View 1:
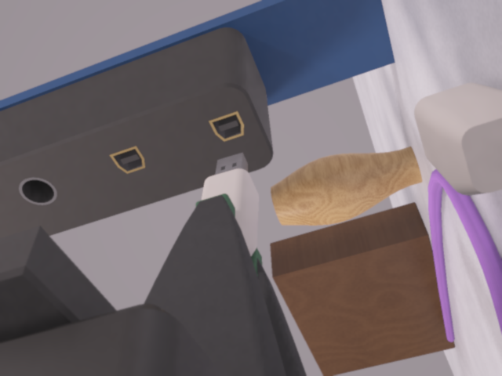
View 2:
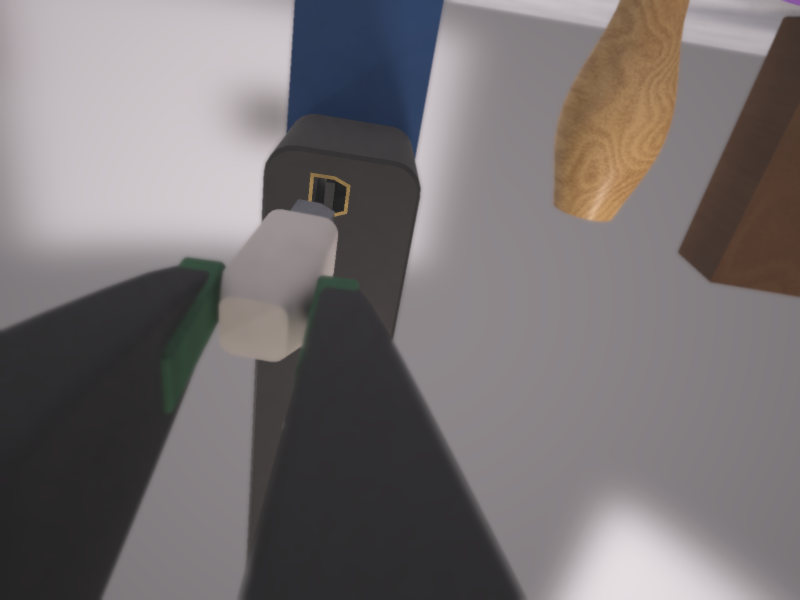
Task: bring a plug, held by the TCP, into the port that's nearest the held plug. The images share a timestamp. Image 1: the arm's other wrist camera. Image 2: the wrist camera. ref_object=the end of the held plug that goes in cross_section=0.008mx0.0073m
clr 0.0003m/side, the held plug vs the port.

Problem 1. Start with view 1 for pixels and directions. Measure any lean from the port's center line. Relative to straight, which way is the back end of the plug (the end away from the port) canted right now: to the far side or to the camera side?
Camera side
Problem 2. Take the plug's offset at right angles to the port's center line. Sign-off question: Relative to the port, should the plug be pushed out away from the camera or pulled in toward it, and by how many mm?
Out away from the camera, 1.6 mm
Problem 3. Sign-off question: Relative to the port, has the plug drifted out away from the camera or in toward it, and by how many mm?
In toward the camera, 1.6 mm
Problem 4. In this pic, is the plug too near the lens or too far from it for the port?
Too near
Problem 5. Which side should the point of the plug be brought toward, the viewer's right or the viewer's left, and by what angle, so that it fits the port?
The viewer's left, 5°
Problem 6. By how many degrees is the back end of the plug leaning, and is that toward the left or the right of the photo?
5°, toward the left.
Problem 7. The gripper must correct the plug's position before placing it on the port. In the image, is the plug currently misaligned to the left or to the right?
To the right
